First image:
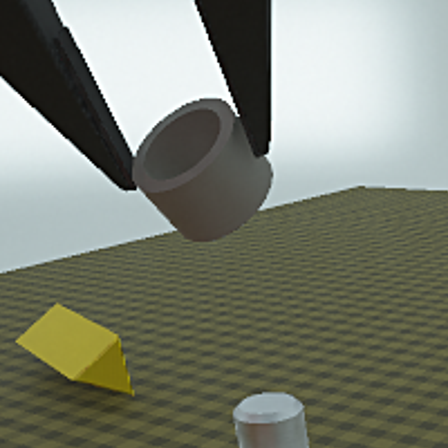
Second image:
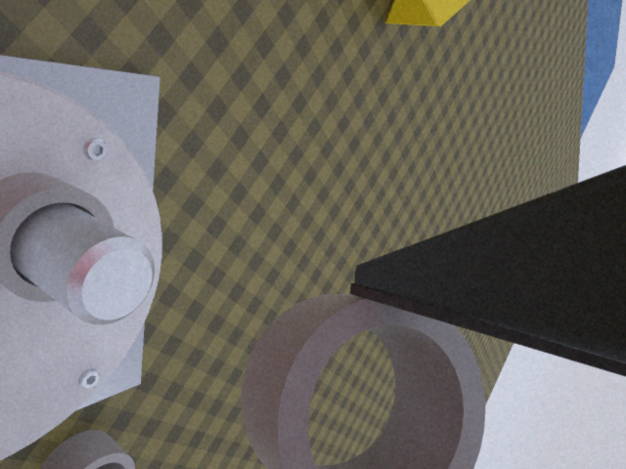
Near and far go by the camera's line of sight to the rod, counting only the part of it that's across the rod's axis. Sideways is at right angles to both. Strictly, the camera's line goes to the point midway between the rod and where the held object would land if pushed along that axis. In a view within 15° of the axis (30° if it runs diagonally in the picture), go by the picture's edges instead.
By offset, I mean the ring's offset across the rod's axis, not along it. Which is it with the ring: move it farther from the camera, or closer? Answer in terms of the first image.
Move it closer to the camera, 3.5 mm.
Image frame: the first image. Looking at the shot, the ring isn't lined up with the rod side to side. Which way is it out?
Left
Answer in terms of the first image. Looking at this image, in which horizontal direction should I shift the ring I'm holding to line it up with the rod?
To the right.
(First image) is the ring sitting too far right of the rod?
no
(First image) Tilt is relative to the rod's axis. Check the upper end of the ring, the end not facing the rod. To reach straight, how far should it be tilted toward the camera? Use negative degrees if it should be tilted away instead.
-28°
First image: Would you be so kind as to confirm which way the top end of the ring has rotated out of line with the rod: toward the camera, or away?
Toward
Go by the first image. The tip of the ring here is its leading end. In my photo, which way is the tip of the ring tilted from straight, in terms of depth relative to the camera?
Away from the camera
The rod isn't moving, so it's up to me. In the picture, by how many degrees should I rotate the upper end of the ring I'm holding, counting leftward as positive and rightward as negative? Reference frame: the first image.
-27°
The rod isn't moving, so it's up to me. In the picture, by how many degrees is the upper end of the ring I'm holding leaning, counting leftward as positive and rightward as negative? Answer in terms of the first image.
27°
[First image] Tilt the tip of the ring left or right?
Left
